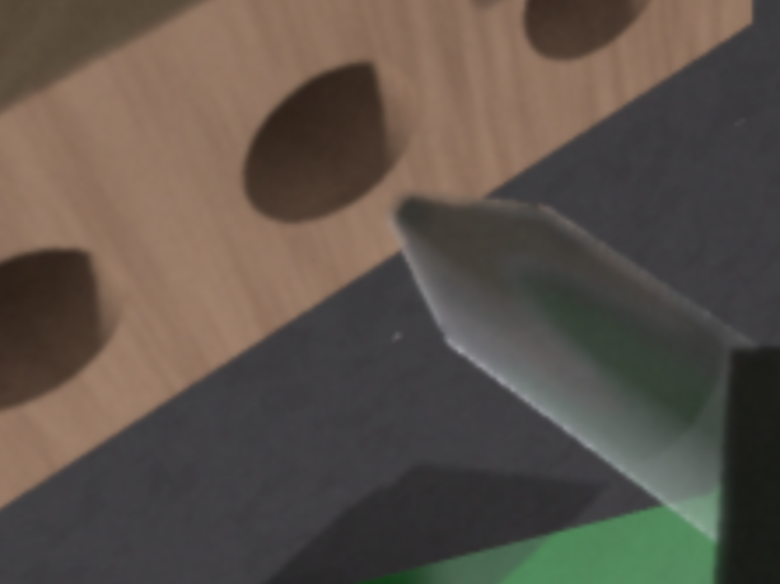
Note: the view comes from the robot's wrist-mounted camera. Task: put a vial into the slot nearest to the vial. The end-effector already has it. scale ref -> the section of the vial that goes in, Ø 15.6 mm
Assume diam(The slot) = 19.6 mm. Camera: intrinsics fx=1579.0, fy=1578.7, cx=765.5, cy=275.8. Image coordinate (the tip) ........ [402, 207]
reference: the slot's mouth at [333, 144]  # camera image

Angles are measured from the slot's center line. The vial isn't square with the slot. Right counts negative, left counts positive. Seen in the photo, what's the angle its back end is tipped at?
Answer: -9.6°

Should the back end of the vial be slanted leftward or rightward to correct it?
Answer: It should be slanted leftward.

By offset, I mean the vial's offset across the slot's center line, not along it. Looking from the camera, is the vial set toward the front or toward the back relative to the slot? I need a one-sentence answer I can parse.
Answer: It is set toward the back.

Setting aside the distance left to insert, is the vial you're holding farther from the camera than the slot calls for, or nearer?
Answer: Farther

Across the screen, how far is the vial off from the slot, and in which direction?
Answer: 0.7 mm to the right

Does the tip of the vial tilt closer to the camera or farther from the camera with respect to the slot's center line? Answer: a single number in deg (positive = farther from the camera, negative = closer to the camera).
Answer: 2.3

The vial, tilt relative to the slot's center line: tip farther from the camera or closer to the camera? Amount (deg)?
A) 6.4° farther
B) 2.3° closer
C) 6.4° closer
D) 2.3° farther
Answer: D
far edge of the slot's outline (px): [374, 188]
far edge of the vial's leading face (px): [411, 216]
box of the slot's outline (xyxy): [242, 61, 417, 223]
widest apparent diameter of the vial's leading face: 41 px
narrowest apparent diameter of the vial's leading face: 25 px
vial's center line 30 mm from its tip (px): [629, 366]
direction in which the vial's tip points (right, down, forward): [-0.77, -0.49, 0.42]
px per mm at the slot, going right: 10.3
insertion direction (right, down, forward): [-0.66, -0.62, 0.41]
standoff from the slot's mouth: 9.8 mm
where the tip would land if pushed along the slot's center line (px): [346, 148]
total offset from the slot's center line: 1.9 mm
